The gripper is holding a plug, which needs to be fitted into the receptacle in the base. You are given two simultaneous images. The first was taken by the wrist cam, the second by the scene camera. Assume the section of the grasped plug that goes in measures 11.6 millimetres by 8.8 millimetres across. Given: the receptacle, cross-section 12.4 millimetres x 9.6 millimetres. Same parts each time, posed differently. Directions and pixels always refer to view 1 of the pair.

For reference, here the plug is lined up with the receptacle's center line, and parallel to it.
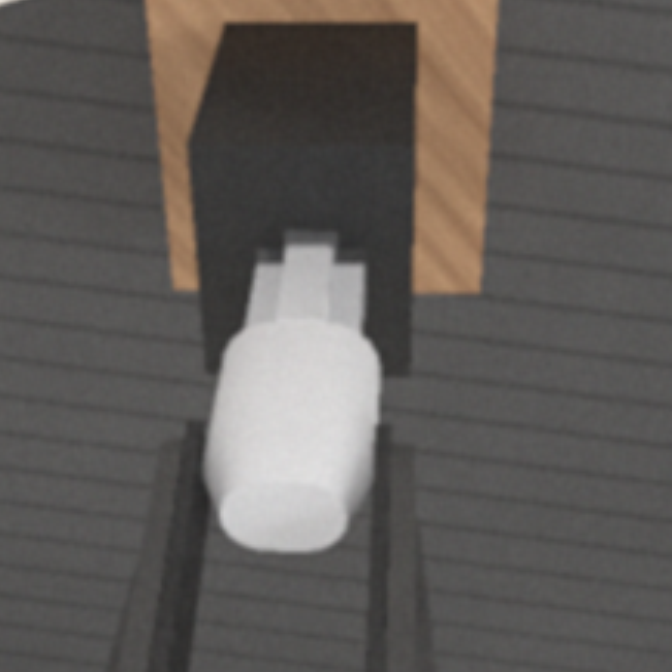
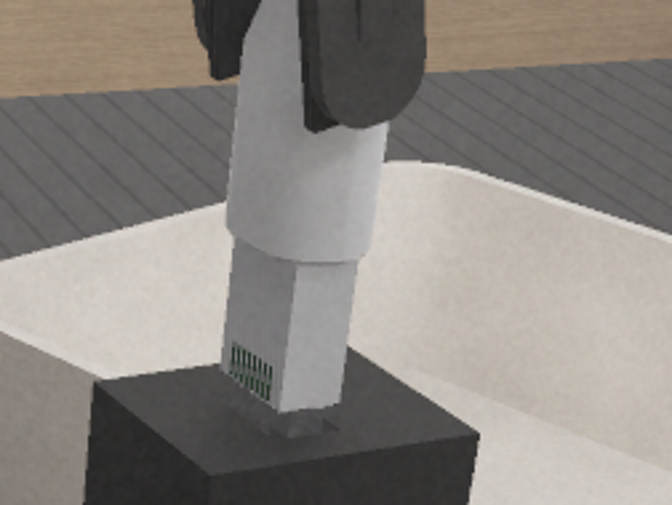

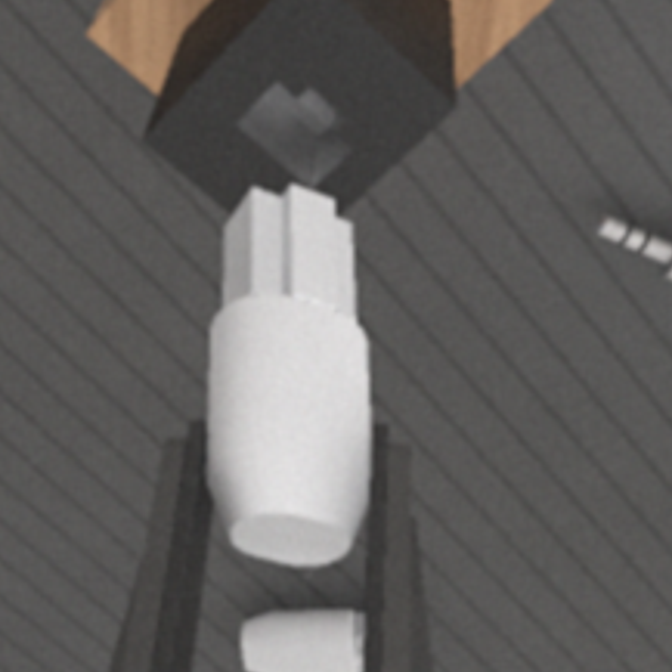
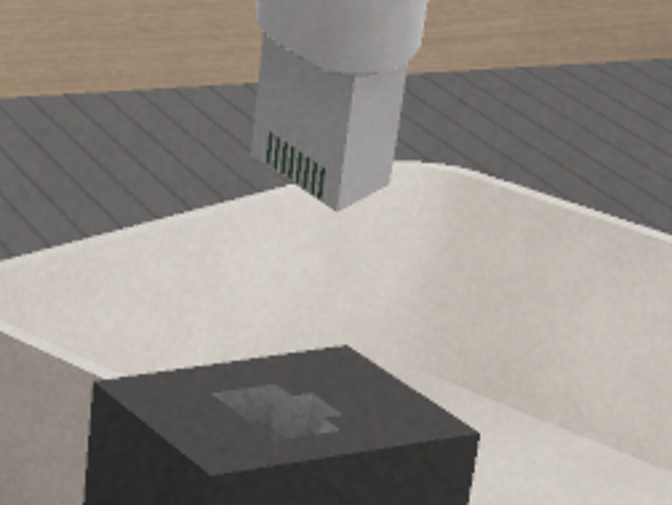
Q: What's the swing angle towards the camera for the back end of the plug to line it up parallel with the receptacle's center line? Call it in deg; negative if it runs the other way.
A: +17
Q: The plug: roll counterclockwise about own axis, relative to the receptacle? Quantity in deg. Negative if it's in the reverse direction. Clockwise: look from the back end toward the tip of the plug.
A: +14
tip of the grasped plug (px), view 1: (288, 223)
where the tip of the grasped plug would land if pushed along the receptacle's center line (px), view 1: (303, 127)
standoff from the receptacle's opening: 23.9 mm

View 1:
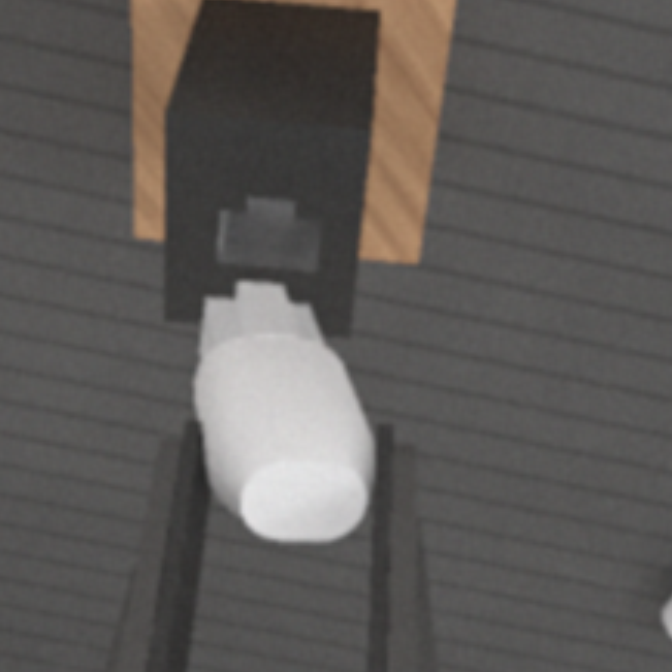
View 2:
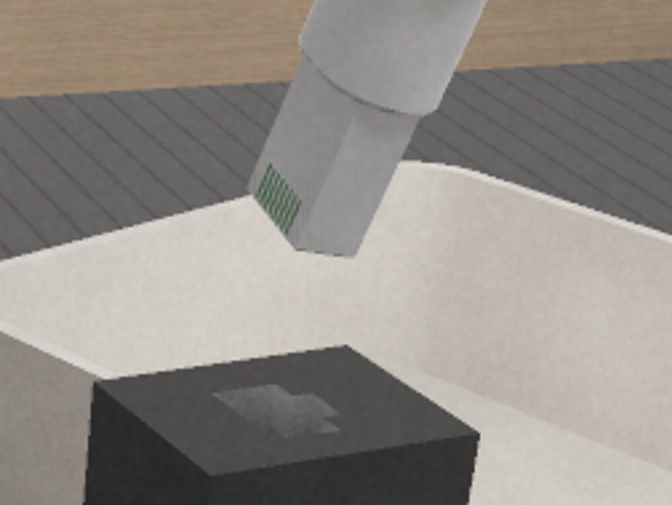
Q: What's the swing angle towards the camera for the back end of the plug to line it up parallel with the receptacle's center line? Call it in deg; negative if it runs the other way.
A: -13
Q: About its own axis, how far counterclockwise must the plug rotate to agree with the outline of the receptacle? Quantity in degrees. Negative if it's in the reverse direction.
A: +5
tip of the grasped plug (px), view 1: (253, 328)
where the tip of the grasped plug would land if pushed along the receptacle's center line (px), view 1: (268, 240)
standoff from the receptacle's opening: 18.9 mm

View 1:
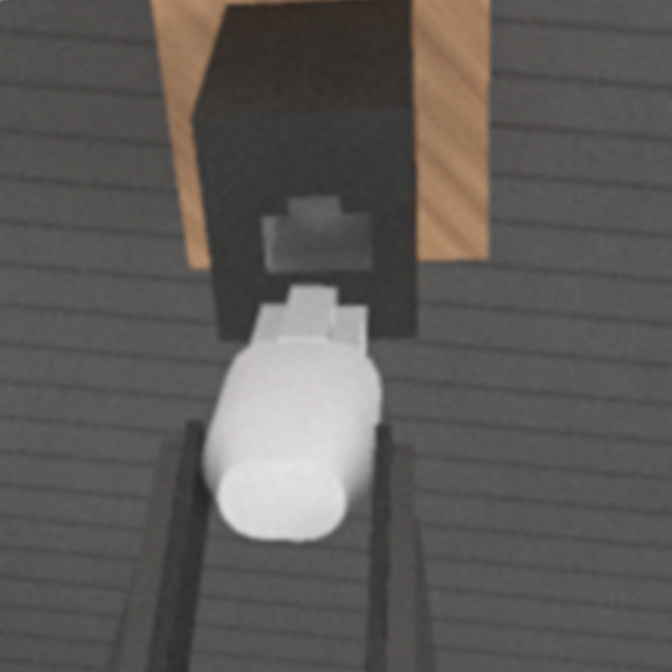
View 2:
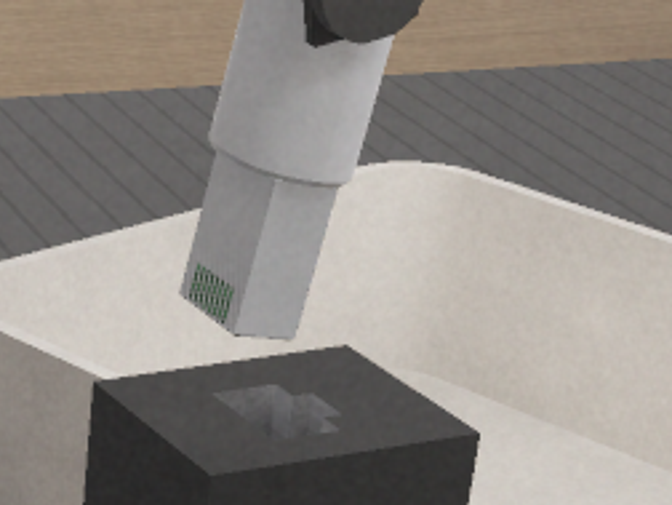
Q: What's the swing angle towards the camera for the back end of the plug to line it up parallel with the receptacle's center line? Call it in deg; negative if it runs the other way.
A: -10
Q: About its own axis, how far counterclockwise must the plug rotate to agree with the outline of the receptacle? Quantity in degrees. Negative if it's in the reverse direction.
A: +3
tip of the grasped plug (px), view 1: (314, 332)
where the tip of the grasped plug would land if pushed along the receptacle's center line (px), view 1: (320, 284)
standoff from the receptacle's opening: 10.4 mm

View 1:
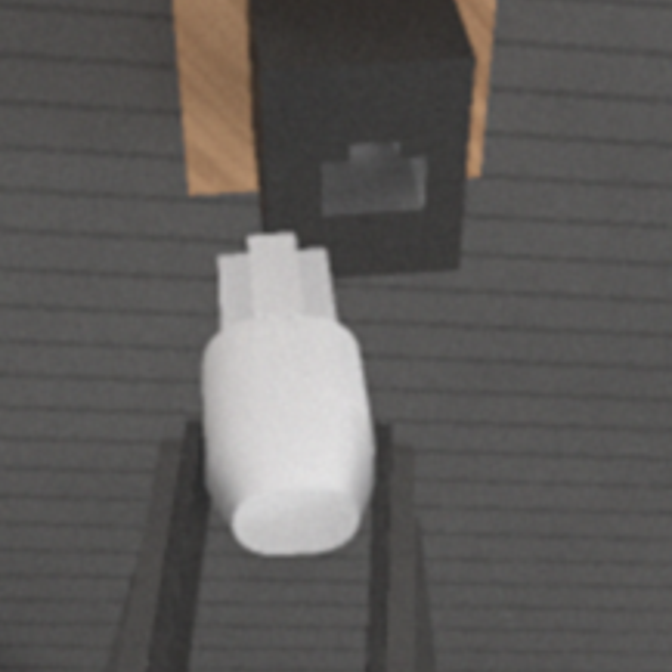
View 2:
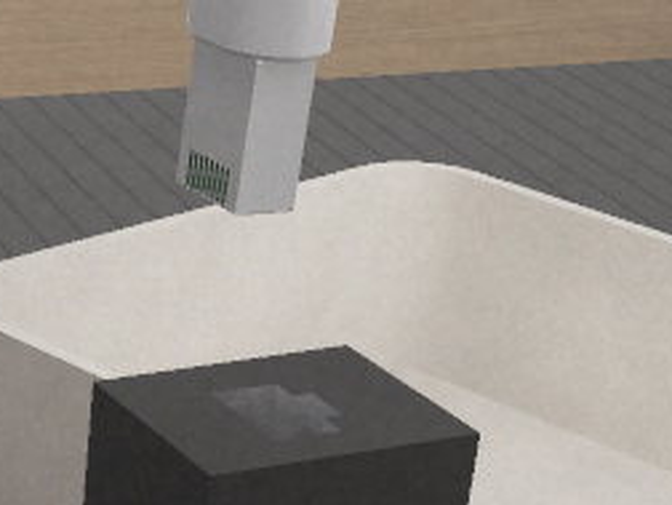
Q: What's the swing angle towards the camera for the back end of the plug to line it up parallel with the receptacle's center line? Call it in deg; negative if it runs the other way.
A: -3
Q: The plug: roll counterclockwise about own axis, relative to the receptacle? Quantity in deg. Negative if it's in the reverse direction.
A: +1
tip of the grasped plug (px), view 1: (273, 276)
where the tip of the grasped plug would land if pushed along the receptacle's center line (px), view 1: (263, 188)
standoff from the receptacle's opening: 17.4 mm

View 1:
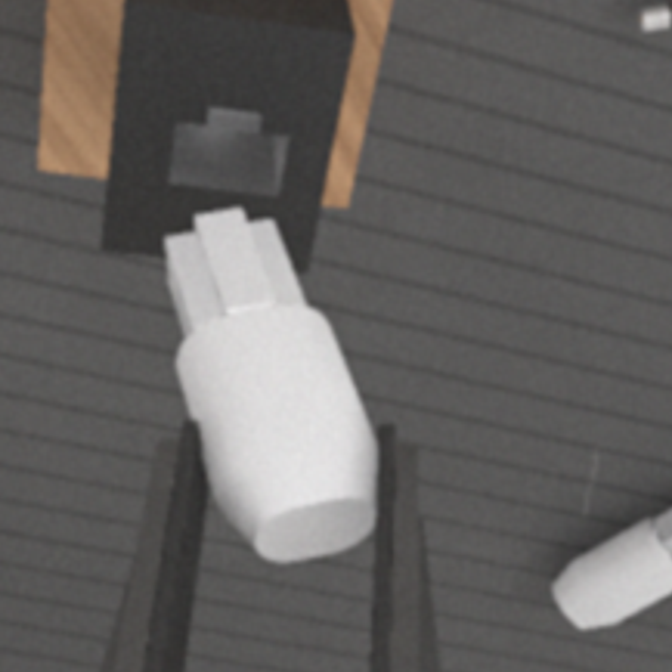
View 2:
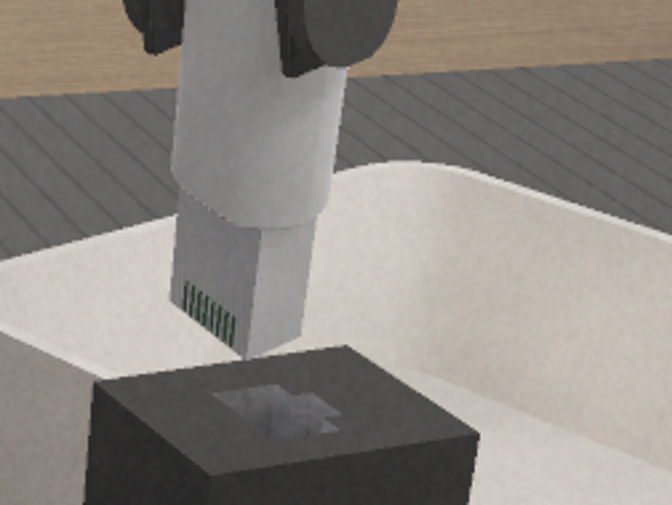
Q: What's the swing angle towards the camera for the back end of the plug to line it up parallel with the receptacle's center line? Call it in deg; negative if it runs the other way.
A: +10
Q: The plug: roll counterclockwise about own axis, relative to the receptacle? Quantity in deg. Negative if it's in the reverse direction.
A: +11
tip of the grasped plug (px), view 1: (219, 250)
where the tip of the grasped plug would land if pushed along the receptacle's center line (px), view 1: (218, 204)
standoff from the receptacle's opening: 10.0 mm
